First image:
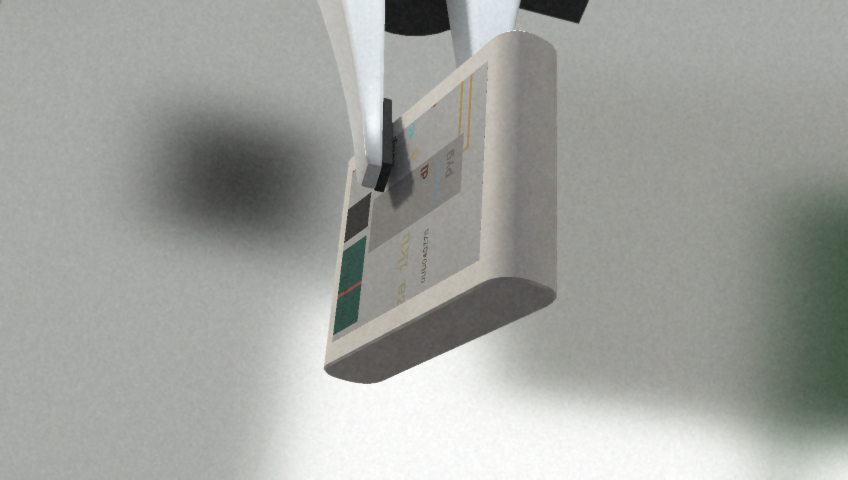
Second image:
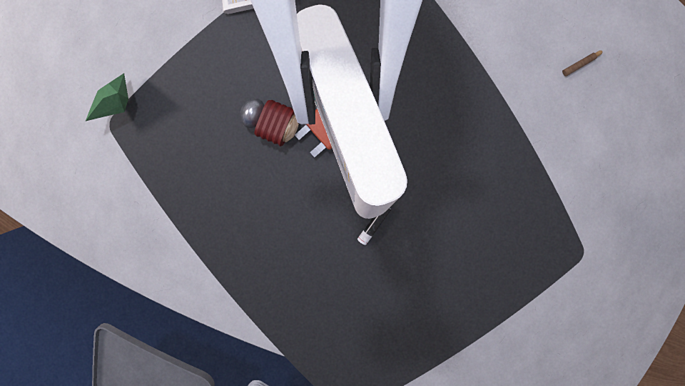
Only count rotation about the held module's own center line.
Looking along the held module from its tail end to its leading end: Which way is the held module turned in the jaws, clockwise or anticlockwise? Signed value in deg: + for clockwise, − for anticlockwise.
-18.1

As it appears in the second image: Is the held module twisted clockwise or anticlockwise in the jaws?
anticlockwise

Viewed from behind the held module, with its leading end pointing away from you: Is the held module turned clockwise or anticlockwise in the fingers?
anticlockwise

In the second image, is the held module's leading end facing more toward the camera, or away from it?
away
